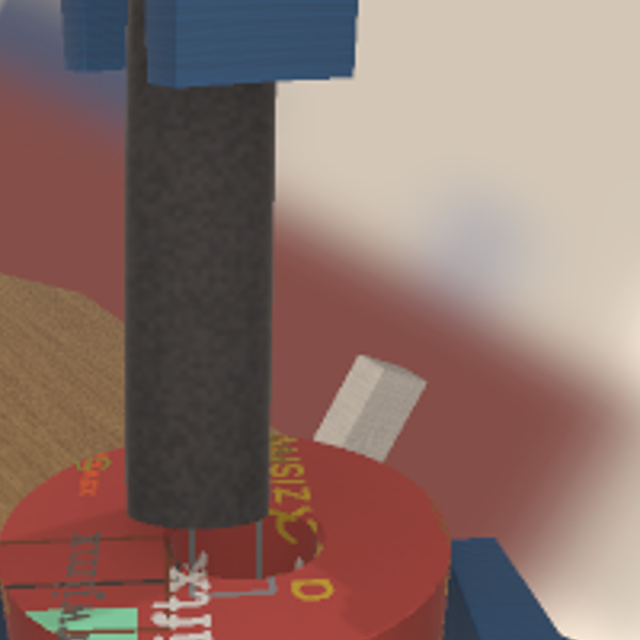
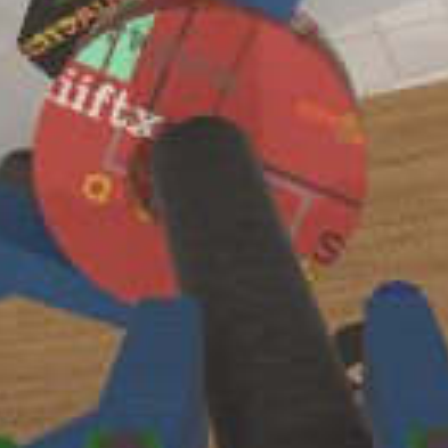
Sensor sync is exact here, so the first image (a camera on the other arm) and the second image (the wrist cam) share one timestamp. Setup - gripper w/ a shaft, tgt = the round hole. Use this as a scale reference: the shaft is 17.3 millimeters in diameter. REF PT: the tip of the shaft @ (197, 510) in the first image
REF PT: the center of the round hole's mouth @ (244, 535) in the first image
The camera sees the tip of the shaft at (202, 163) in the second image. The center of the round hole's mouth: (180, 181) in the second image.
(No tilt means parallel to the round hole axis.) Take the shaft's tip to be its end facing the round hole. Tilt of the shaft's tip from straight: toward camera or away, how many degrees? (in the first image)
Toward, 15°
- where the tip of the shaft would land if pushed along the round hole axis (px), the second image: (203, 156)
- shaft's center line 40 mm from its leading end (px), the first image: (199, 173)
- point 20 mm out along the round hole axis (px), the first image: (242, 381)
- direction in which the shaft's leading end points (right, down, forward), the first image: [-0.01, 0.97, 0.24]
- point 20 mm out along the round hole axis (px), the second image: (169, 233)
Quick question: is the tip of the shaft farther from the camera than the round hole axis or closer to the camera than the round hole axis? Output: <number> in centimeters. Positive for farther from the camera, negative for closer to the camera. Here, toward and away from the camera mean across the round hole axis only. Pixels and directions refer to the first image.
0.17
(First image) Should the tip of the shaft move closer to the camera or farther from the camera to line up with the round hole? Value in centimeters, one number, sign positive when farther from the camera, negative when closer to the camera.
-0.17
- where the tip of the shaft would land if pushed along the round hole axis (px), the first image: (198, 530)
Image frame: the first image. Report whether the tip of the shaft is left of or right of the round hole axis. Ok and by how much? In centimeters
left, 0.55 cm
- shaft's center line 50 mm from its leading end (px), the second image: (265, 359)
